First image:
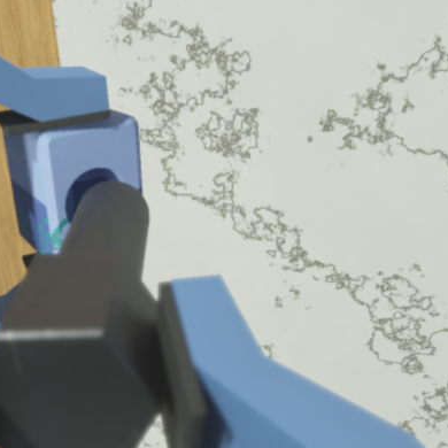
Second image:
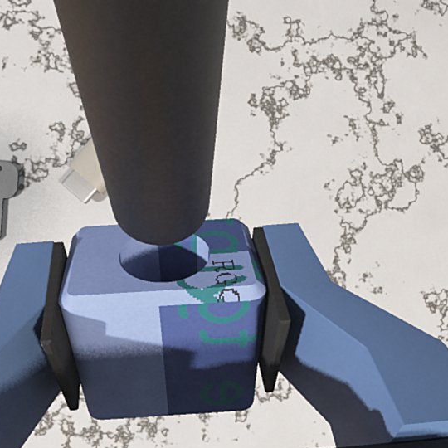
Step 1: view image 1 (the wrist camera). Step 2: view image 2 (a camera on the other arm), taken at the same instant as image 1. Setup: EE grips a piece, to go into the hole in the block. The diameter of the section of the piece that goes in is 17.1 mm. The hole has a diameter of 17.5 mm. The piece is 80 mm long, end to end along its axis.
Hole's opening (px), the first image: [97, 203]
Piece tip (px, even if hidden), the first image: [114, 213]
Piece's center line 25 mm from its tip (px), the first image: [103, 253]
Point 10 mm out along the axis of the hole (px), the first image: [114, 213]
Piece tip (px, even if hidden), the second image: [161, 207]
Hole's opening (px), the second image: [164, 254]
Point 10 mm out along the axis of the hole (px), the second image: [161, 208]
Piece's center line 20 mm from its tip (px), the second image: [154, 132]
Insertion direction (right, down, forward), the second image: [0.03, 0.75, 0.66]
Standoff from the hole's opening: 10.2 mm
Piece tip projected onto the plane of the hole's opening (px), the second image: [164, 253]
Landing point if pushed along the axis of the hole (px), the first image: [97, 203]
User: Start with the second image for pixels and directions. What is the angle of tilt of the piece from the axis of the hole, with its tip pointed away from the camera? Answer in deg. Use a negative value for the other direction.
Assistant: +29
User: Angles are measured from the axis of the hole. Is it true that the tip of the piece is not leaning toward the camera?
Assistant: Yes
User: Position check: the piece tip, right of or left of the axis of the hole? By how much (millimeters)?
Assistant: 0.0 mm
